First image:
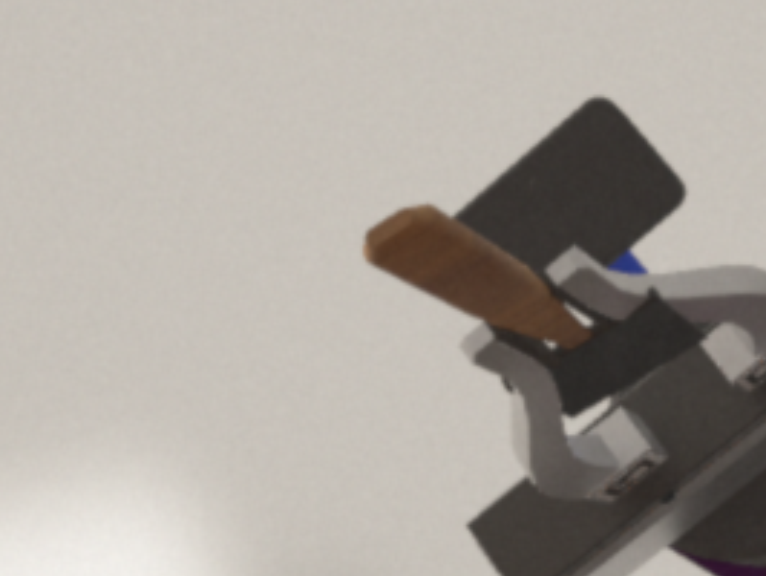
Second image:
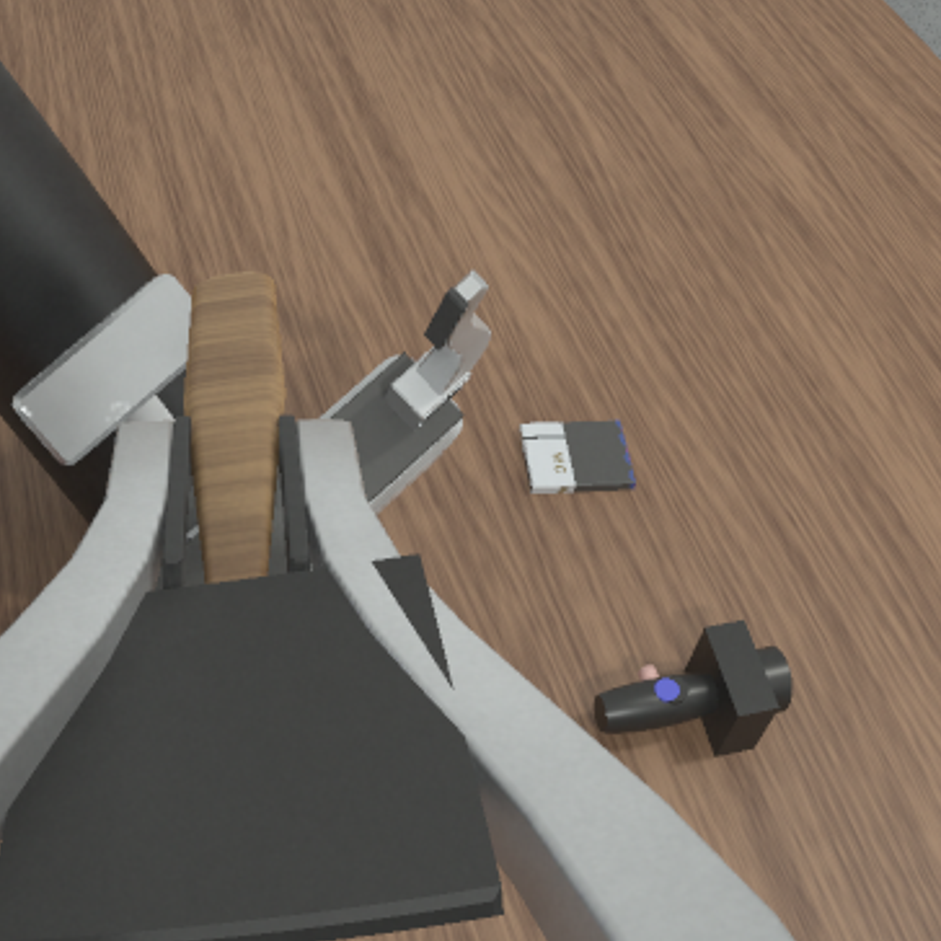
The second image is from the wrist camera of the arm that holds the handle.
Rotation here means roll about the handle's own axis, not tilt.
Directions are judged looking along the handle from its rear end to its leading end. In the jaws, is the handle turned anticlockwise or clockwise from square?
anticlockwise
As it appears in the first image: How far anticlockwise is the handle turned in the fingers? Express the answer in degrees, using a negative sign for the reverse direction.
-8.3
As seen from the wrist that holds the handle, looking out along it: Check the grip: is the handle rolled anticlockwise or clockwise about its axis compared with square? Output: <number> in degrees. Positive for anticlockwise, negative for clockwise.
8.3
